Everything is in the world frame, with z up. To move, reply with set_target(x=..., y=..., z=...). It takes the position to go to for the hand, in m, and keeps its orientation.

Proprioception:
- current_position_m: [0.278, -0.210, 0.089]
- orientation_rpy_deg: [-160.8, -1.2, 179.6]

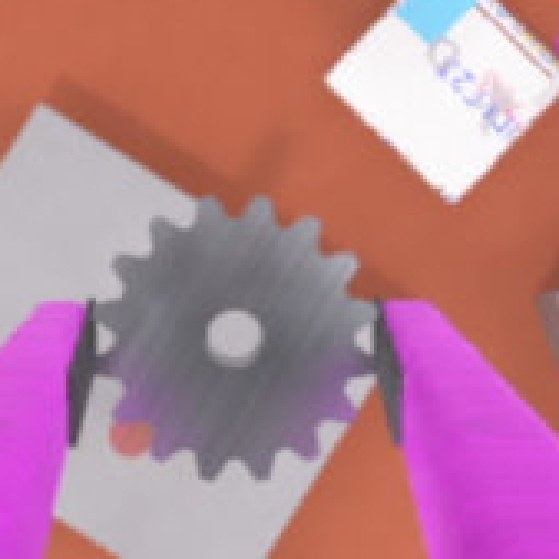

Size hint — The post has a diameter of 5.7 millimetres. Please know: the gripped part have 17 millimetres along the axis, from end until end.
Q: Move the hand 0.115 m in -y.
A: set_target(x=0.278, y=-0.325, z=0.089)
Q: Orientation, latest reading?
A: [-160.8, -1.2, 179.6]
